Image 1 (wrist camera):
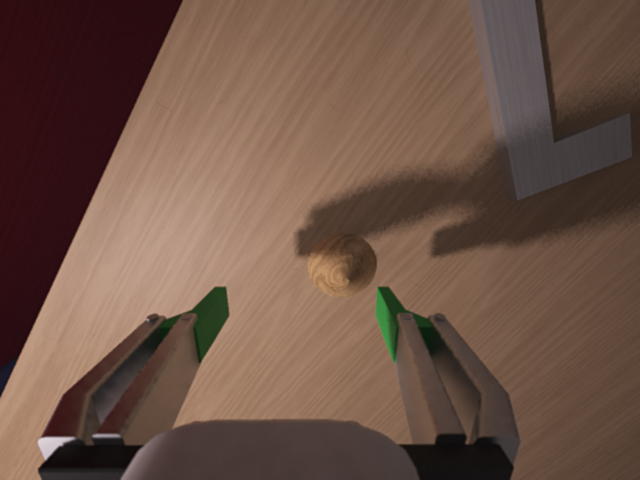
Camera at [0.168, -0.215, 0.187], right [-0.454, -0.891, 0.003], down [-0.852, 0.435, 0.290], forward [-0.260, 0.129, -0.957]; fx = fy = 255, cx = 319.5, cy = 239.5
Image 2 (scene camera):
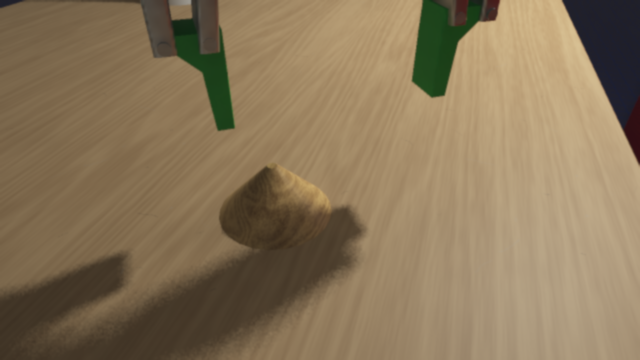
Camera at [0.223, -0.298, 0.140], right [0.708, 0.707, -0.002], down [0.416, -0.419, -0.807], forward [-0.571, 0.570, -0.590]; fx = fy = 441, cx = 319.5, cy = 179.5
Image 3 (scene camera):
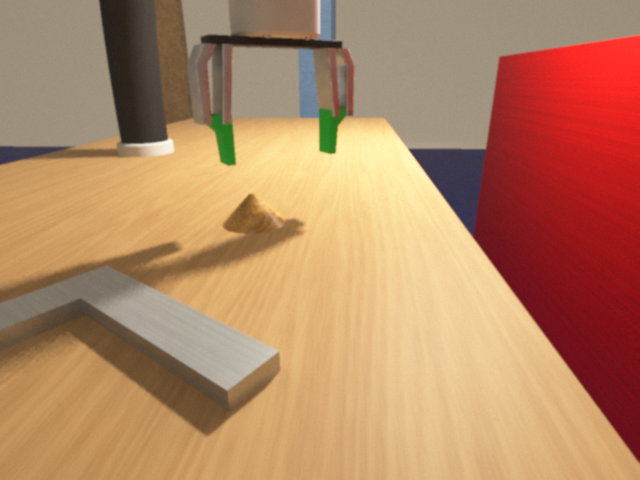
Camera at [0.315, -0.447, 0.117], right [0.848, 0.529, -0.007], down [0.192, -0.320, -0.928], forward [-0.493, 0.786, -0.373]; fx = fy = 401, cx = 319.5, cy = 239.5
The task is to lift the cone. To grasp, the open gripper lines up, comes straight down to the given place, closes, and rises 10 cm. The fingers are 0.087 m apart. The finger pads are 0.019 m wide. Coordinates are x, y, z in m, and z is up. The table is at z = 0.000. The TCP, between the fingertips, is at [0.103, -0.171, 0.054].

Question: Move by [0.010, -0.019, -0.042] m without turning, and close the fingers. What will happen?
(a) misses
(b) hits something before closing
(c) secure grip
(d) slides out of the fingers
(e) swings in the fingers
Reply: d
